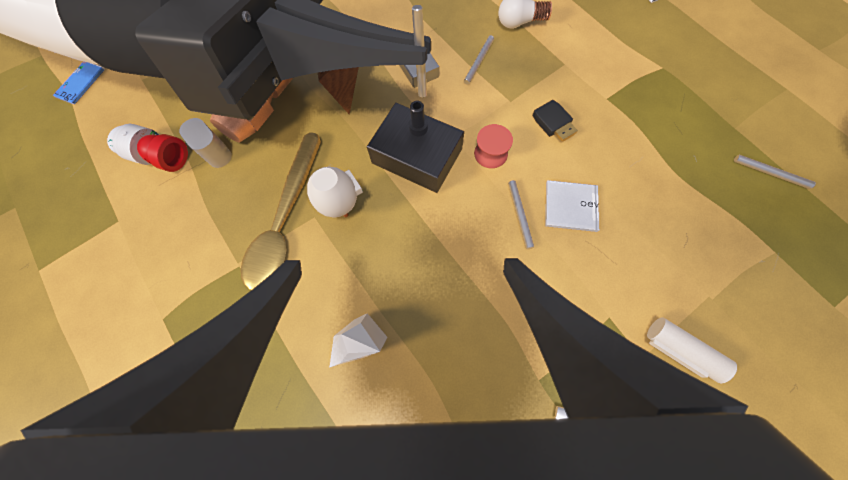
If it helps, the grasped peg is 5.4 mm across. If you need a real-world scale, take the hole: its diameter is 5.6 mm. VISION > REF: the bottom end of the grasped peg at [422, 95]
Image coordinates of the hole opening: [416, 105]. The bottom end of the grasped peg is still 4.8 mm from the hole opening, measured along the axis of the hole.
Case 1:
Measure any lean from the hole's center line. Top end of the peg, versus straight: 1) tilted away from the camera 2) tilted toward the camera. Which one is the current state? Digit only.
1
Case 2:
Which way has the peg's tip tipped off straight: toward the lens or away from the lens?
Toward the lens, by 14°.
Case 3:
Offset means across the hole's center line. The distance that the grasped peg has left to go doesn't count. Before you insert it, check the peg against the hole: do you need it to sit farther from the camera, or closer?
Closer
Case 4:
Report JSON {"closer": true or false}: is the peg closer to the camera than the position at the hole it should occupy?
{"closer": false}
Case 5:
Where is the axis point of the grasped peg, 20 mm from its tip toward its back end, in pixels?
[420, 64]
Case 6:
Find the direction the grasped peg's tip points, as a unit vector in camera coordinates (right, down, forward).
[0.05, 0.54, 0.84]
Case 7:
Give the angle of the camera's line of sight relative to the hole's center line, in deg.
40
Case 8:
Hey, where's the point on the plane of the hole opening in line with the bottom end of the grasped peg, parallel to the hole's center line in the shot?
[422, 100]
